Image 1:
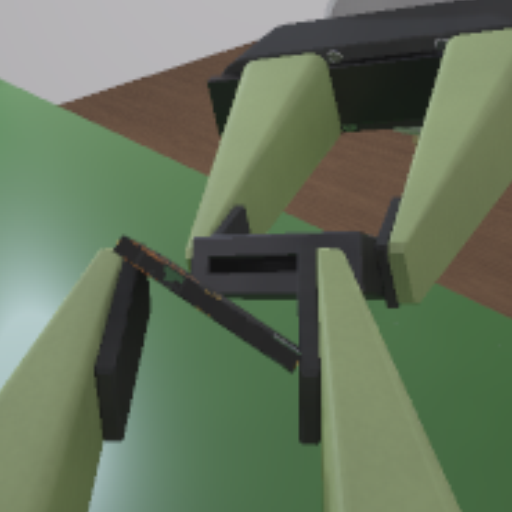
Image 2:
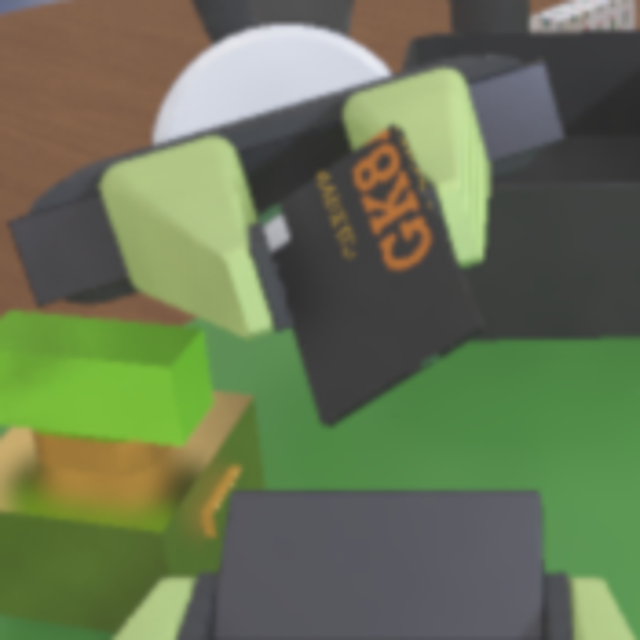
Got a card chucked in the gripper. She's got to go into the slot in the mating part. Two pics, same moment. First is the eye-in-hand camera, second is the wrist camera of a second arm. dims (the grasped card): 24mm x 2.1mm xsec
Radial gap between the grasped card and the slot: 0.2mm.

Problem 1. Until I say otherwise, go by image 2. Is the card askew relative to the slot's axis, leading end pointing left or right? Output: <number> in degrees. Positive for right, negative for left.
21
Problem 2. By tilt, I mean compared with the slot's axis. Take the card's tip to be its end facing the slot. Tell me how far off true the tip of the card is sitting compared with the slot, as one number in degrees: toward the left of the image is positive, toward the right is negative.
-21°
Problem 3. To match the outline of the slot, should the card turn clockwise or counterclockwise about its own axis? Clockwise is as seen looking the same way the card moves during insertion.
Counterclockwise
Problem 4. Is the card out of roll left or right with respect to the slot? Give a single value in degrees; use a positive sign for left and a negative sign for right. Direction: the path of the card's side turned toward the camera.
30
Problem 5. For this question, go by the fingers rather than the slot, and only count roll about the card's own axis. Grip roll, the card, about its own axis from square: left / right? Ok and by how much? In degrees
Left, 30°
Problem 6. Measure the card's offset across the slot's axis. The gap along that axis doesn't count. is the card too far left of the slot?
no
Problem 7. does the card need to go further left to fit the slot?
yes
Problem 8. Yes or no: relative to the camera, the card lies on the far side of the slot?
Yes
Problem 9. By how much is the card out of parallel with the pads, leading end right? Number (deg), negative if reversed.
0
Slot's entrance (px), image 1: (272, 264)
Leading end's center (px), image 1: (227, 307)
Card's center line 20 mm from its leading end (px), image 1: (214, 304)
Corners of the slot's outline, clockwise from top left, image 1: (208, 257), (339, 254), (340, 270), (208, 272)
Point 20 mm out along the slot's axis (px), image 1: (220, 255)
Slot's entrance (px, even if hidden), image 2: (389, 503)
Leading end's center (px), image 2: (403, 379)
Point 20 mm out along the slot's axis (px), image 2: (398, 327)
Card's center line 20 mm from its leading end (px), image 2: (354, 243)
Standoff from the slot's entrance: 17 mm
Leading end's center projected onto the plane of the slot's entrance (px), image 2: (396, 521)
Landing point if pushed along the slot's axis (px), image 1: (270, 309)
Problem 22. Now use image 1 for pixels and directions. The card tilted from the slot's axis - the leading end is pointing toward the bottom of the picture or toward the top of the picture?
Down
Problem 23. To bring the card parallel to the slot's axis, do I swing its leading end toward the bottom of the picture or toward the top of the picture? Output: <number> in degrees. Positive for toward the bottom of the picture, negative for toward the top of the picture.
-2
